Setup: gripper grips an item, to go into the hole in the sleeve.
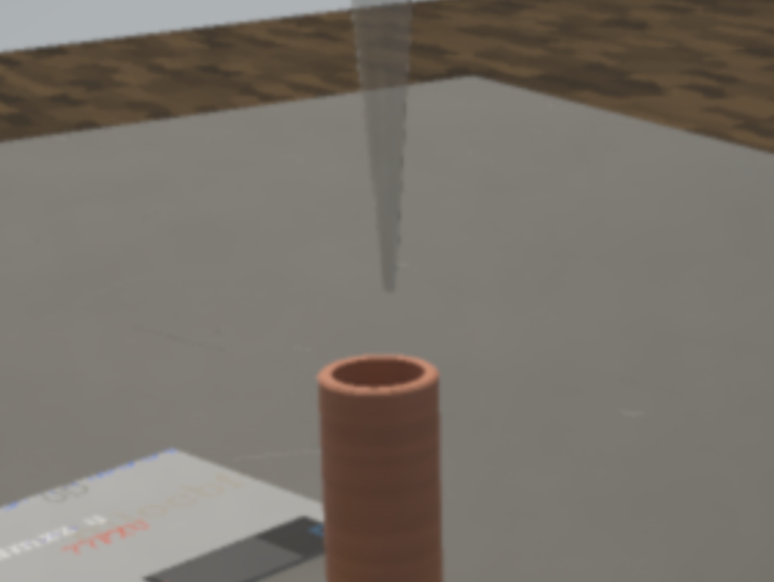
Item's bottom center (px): [389, 290]
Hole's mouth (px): [378, 372]
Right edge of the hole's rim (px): [425, 371]
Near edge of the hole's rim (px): [378, 387]
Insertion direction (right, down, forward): [0.06, 0.94, 0.33]
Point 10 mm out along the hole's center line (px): [375, 295]
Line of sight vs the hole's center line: 72°
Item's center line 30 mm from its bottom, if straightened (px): [382, 42]
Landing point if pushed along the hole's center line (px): [392, 378]
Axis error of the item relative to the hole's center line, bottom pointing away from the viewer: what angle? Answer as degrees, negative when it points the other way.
0
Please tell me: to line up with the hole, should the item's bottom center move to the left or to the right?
Left
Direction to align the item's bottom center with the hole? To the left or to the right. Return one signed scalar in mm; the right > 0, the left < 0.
-1.8
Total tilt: 0°
